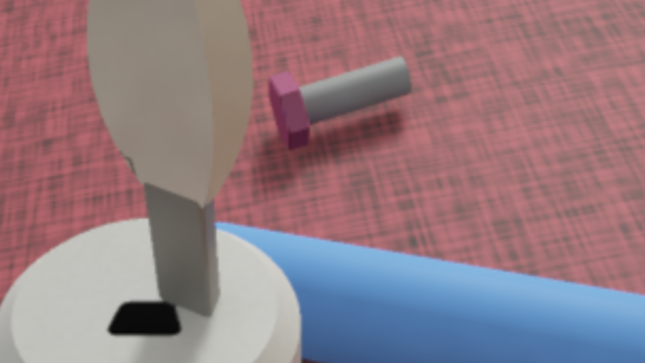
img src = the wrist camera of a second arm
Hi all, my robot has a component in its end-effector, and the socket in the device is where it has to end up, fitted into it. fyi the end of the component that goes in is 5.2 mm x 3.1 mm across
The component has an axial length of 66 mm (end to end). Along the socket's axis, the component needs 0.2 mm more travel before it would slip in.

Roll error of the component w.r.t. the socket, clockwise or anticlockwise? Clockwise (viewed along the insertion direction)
Clockwise
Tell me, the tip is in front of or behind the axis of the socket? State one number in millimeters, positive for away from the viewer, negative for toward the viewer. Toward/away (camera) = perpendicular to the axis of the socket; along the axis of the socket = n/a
2
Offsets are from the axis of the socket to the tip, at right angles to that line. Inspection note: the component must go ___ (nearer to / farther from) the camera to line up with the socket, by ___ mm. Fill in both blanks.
Nearer to, 2 mm
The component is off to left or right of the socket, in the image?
Right
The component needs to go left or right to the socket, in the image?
Left
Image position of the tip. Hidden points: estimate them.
(193, 297)
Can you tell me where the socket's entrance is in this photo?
(145, 318)
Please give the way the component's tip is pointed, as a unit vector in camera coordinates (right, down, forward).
[0.00, 0.62, 0.78]
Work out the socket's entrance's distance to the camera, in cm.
8.6 cm
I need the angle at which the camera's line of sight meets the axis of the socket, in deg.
44.3
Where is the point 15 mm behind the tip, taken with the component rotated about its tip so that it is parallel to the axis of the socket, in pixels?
(178, 149)
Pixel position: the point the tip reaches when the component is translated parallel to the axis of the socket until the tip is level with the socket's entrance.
(193, 298)
